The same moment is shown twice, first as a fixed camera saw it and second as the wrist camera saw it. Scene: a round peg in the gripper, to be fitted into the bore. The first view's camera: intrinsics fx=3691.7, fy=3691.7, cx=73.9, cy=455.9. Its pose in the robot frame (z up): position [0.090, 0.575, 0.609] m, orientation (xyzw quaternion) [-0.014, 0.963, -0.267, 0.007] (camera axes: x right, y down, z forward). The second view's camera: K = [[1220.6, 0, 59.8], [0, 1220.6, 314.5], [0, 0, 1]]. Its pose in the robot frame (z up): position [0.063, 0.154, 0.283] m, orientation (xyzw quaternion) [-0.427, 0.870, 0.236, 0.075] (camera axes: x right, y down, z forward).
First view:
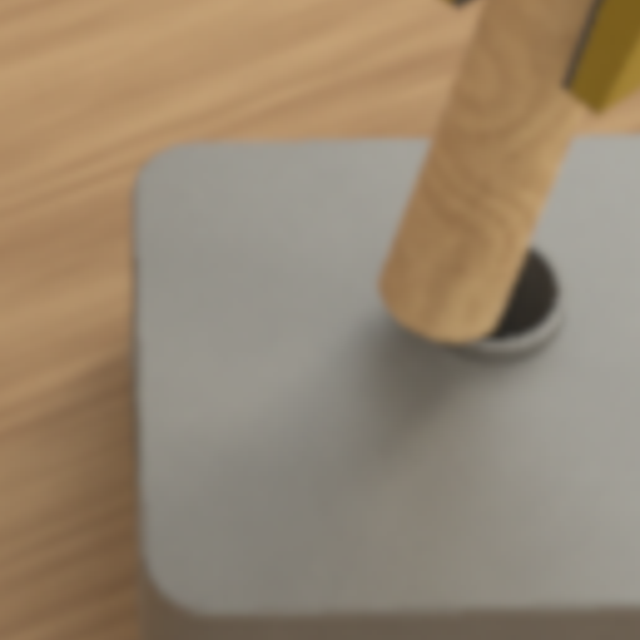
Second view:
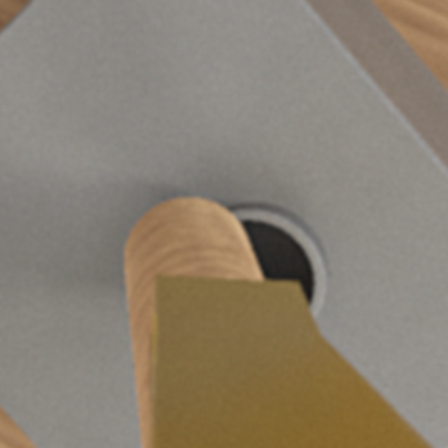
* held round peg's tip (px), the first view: x=438, y=296
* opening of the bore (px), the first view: x=495, y=287
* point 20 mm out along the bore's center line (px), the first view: x=506, y=220
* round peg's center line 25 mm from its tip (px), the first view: x=481, y=187
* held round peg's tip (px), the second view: x=186, y=257
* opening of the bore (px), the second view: x=251, y=280
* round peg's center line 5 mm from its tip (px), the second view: x=188, y=267
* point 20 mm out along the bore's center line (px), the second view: x=226, y=321
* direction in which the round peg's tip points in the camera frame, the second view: [0.02, -0.38, 0.93]
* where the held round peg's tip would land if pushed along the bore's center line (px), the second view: x=192, y=249
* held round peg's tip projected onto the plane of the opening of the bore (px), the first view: x=436, y=310
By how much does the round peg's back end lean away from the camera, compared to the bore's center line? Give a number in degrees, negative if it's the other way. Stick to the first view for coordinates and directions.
15
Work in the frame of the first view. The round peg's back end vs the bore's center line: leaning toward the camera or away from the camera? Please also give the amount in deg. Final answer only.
15 degrees away
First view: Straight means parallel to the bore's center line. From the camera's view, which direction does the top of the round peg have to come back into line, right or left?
Left
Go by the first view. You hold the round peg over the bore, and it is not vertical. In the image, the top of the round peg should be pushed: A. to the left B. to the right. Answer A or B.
A
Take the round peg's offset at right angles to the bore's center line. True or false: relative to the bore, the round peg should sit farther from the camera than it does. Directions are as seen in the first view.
True
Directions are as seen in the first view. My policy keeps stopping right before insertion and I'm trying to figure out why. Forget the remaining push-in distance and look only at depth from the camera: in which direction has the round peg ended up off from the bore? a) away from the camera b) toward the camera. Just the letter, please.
b
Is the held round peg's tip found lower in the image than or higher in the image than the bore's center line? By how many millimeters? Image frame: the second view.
4.4 mm higher
